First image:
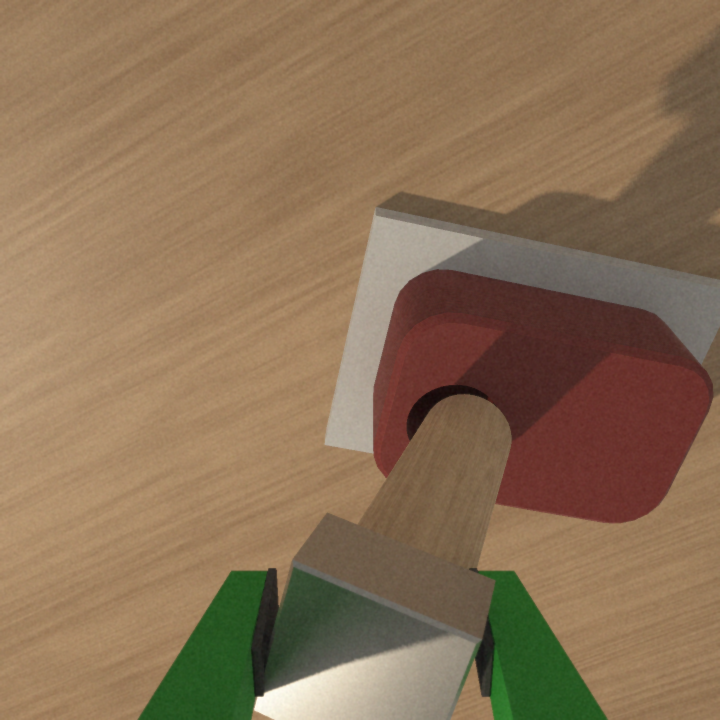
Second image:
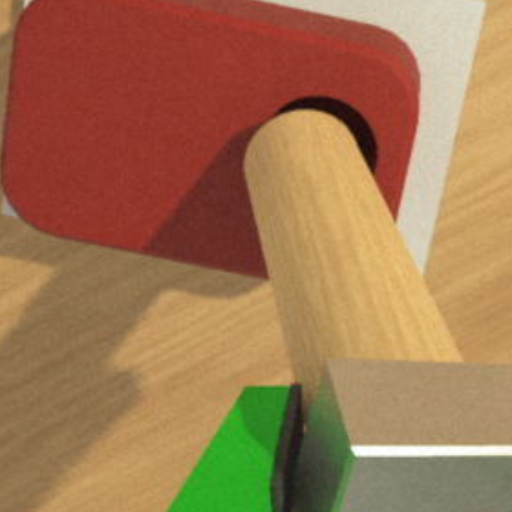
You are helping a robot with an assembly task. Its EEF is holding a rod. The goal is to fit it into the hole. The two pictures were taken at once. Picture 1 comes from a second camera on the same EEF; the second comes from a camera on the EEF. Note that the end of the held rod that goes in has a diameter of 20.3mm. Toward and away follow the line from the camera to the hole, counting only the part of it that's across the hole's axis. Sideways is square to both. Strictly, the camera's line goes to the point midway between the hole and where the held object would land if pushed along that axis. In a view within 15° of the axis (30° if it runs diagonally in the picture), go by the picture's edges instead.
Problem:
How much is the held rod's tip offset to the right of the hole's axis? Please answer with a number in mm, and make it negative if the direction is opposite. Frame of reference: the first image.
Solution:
+2.4

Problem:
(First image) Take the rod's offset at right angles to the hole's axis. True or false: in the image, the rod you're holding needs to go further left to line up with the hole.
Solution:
True

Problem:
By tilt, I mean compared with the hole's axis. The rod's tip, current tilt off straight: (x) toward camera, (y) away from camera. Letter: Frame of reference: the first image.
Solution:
y

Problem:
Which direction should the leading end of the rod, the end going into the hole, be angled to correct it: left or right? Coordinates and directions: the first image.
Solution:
left

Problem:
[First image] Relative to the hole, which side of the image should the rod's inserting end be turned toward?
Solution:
Left
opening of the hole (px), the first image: [453, 425]
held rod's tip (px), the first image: [466, 436]
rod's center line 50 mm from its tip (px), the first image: [417, 545]
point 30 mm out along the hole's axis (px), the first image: [468, 508]
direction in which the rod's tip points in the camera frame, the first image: [0.28, -0.26, 0.92]
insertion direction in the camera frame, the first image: [0.00, -0.47, 0.88]
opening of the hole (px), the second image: [318, 153]
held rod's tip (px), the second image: [301, 162]
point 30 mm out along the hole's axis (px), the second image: [296, 207]
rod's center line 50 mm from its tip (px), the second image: [364, 336]
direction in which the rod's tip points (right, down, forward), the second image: [-0.28, -0.42, 0.86]
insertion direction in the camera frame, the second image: [0.00, -0.24, 0.97]
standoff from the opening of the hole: 5.0 mm
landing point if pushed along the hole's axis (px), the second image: [305, 154]
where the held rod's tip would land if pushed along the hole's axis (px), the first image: [463, 425]
